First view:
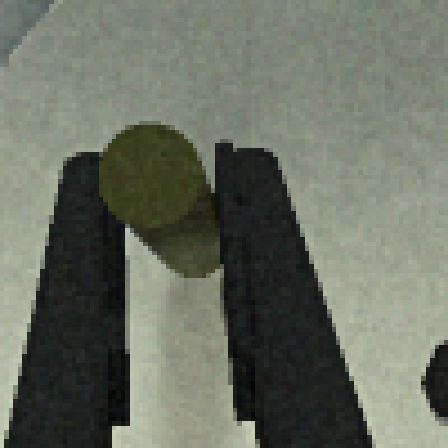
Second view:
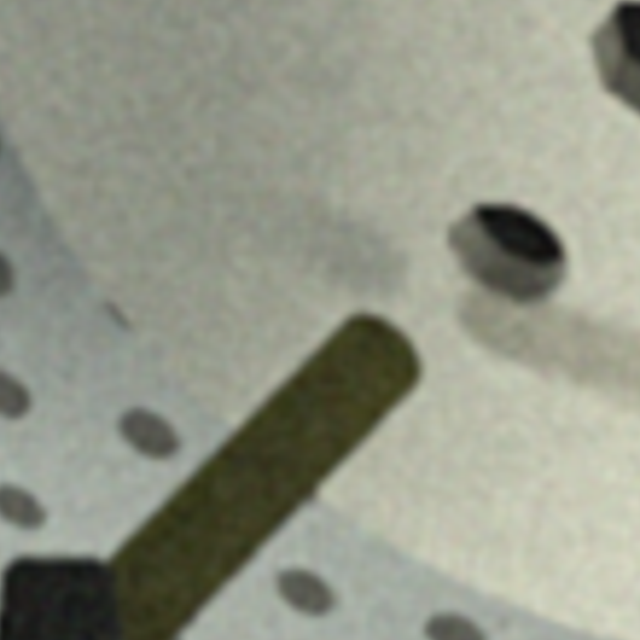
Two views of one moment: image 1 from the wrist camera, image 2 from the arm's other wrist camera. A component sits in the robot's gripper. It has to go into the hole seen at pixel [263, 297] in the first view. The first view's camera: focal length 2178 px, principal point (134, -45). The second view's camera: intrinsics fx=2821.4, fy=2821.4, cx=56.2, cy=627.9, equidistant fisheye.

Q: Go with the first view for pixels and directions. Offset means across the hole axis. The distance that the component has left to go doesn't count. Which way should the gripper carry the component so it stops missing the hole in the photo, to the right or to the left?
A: It should carry it to the right.
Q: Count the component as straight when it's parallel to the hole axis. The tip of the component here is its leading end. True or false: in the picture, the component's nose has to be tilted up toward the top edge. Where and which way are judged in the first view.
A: True
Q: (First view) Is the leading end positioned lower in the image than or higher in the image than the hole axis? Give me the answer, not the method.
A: Higher
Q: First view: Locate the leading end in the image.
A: (194, 241)
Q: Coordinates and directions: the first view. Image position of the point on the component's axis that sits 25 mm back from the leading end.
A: (178, 218)
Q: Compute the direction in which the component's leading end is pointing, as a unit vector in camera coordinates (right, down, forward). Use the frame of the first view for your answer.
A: [0.07, 0.20, 0.98]
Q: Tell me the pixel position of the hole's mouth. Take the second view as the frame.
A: (508, 254)
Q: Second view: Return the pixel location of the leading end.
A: (380, 353)
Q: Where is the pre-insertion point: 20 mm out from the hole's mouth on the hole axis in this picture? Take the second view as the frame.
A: (394, 456)
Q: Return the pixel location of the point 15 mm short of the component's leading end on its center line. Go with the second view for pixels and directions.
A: (248, 488)
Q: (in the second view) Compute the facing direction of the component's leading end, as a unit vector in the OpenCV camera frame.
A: [0.61, -0.61, 0.51]
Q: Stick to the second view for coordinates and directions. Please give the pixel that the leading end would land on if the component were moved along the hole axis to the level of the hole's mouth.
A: (416, 292)
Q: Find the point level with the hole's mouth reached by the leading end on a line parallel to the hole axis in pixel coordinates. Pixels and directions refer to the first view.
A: (197, 232)
